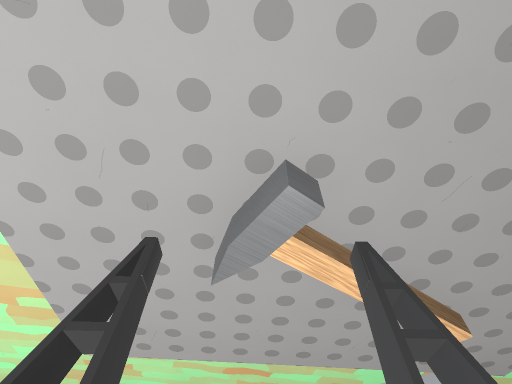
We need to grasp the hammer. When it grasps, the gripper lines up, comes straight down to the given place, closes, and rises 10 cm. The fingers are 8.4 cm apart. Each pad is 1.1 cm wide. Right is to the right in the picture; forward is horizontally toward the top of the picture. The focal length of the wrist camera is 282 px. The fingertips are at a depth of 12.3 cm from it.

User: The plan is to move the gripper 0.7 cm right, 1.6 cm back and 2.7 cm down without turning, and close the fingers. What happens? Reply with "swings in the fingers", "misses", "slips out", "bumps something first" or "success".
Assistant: success

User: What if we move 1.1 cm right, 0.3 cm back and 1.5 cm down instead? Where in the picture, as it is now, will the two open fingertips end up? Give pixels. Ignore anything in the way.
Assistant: (192, 226) and (365, 230)

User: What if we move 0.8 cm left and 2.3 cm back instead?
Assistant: (154, 277) and (326, 281)
